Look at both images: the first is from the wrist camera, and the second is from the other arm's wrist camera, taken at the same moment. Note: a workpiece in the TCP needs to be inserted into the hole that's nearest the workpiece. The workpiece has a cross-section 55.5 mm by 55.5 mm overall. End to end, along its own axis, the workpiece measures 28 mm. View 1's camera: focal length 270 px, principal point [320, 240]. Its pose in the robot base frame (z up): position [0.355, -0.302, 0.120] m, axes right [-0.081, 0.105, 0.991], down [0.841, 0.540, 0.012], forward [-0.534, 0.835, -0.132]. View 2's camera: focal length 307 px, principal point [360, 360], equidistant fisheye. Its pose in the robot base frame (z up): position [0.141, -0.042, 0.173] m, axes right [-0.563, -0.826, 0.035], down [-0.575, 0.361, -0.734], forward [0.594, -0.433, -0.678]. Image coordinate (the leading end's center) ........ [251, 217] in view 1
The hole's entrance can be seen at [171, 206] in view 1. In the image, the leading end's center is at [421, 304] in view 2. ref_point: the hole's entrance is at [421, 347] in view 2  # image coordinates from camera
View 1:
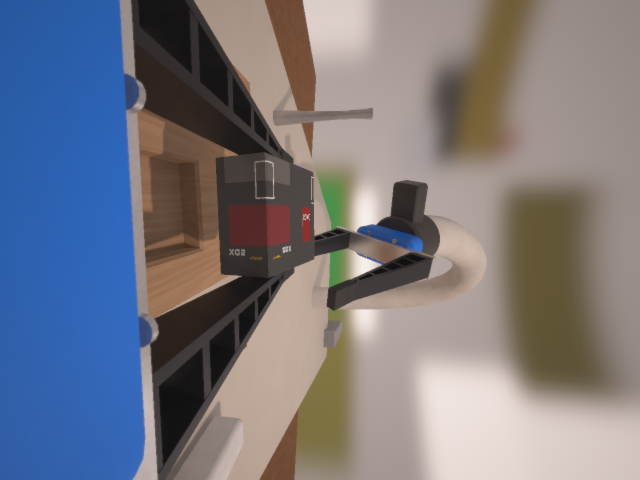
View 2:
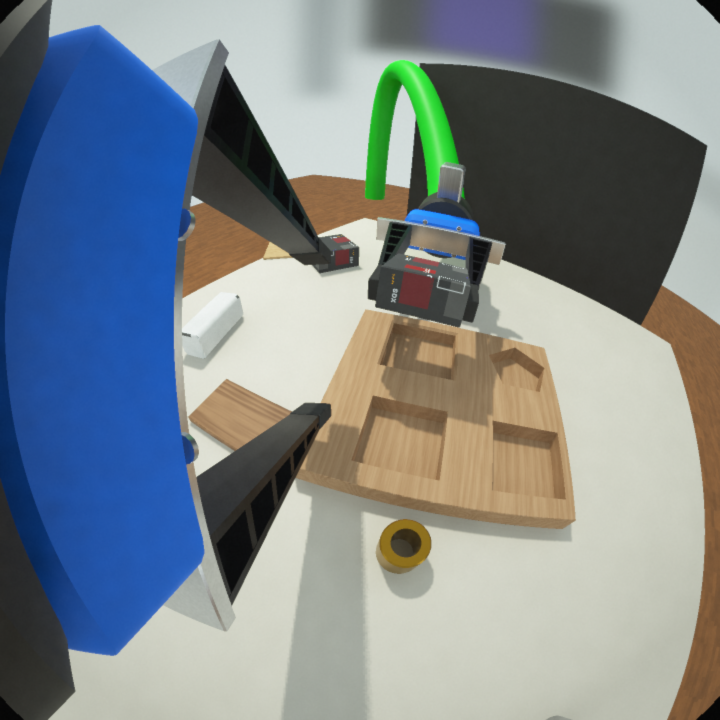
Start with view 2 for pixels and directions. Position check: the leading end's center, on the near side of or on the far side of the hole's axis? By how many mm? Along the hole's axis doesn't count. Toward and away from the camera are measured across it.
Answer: near side, 7.4 mm
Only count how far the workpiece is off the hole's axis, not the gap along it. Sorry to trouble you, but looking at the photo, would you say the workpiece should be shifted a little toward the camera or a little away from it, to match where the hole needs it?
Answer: away
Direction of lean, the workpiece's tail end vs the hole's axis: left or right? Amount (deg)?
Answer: right, 1°
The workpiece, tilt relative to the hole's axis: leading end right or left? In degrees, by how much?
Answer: left, 1°
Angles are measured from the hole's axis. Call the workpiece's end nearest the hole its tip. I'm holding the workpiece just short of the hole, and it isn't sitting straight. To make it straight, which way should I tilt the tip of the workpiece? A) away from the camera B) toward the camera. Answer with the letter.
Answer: A
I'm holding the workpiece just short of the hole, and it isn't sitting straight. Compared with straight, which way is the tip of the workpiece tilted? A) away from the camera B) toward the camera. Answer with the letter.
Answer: B
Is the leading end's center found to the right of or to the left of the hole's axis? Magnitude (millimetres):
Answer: left, 6.0 mm
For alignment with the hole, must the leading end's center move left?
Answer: no
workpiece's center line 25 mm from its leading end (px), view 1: [290, 216]
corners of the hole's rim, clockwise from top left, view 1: [123, 143], [197, 162], [202, 248], [135, 267]
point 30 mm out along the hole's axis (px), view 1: [221, 206]
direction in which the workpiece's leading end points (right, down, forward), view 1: [-0.94, -0.02, 0.35]
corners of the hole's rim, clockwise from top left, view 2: [394, 321], [456, 334], [453, 378], [380, 362]
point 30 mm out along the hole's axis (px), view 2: [427, 316]
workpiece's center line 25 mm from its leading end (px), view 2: [428, 271]
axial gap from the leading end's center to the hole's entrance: 44.0 mm
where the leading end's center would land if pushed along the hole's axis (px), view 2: [413, 351]
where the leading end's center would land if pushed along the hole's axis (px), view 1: [180, 216]
